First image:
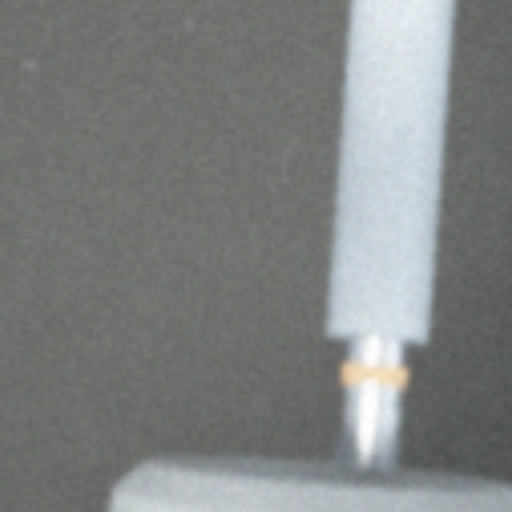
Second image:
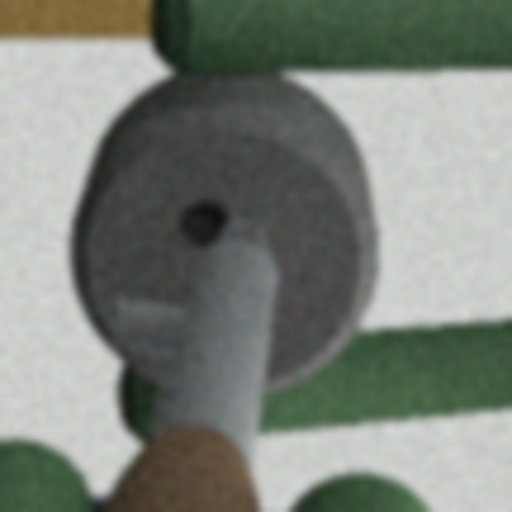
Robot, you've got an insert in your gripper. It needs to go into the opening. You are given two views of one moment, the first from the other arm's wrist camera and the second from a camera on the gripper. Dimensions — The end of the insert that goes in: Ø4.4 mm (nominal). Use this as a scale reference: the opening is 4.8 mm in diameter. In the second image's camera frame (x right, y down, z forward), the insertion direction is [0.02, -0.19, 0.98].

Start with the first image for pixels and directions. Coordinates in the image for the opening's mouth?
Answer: (379, 474)
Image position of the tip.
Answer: (366, 472)
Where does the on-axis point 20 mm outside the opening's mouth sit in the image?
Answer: (400, 191)
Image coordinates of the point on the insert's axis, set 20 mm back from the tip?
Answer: (389, 181)
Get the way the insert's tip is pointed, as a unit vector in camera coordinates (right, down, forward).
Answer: [-0.07, 0.97, -0.23]
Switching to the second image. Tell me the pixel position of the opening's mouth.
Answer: (205, 225)
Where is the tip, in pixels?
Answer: (244, 240)
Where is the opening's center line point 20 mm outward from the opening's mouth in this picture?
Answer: (196, 315)
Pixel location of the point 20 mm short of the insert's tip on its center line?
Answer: (224, 330)
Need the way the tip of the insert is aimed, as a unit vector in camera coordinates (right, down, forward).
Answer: [0.08, -0.18, 0.98]
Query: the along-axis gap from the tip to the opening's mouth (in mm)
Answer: 0.3
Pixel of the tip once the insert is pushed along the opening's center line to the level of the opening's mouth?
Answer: (244, 238)
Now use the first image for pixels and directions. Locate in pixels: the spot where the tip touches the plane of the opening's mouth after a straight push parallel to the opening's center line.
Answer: (366, 476)
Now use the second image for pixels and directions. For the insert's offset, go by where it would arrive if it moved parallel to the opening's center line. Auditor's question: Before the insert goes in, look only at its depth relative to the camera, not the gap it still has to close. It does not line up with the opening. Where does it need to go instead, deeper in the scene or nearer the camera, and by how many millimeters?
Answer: Nearer the camera, 1.0 mm
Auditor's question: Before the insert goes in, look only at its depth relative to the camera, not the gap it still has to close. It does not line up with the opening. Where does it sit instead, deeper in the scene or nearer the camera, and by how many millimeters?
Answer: Deeper in the scene, 1.0 mm
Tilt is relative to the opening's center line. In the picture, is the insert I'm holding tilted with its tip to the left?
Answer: No
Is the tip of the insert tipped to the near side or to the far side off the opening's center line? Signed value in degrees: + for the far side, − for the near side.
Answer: 0
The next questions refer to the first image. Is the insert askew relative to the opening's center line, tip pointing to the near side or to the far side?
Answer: Near side
